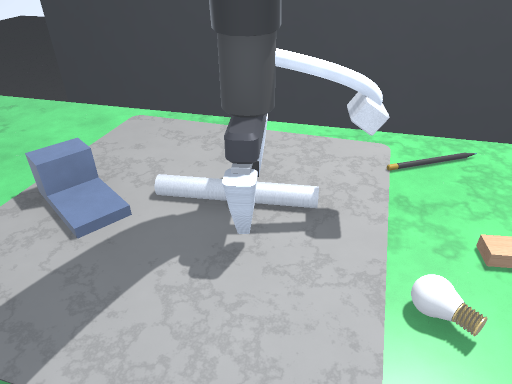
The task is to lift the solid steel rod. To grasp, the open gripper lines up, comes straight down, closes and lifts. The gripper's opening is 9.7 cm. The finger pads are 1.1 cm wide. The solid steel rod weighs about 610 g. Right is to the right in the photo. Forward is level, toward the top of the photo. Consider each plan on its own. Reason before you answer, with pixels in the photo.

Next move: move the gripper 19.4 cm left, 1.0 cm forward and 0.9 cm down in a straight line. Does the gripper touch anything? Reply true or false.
Path of the gripper's tip: [249, 200] to [72, 203]
Height above the table: 1.3 cm to 0.5 cm
After 15.4 cm, a finger hits the stepped block at [81, 225].
Answer: true

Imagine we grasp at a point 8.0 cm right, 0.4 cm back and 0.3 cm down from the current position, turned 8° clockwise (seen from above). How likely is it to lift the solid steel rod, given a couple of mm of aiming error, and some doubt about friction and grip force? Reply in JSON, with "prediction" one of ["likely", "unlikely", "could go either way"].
Open fingertips: [322, 232] and [329, 180]
Their height above the table: 1.1 cm
Way in: clear.
Between the pads: nothing. They close 0.3 cm to the side of it.
Answer: {"prediction": "unlikely"}

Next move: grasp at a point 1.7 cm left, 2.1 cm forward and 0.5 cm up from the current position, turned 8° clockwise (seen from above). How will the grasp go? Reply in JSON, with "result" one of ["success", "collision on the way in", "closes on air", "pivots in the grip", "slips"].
Open fingertips: [221, 211] and [245, 164]
Their height above the table: 1.8 cm
Way in: clear.
The fingers overlap it by 0.6 cm from their tips.
They meet a corner or a slope.
That's too steep for friction to hold.
Answer: {"result": "slips"}

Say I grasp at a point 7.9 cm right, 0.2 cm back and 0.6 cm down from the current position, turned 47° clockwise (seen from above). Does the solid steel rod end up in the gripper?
Open fingertips: [290, 222] and [354, 190]
Their height above the table: 0.7 cm
Way in: clear.
The fingers overlap it by 1.3 cm from their tips.
They only catch its edge, so the first finger pushes it aside.
Answer: No

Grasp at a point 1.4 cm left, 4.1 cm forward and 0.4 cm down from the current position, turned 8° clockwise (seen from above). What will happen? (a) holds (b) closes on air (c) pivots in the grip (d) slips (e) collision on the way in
Open fingertips: [226, 206] and [248, 162]
Their height above the table: 0.9 cm
Way in: clear.
The fingers overlap it by 1.4 cm from their tips.
Width at the pads: 2.3 cm
Once gripped, the pads press on it head-on.
Weight: about 610 g
Center of mass: [236, 190], 0.3 cm horizontally from the middle of where it's gripped
The pads can hold that.
Answer: a

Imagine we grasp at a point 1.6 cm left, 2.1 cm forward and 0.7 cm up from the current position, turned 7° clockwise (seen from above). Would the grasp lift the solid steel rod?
Open fingertips: [222, 210] and [245, 163]
Their height above the table: 2.0 cm
Way in: clear.
The fingers overlap it by 0.3 cm from their tips.
They meet a corner or a slope.
That's too steep for friction to hold.
Answer: No.
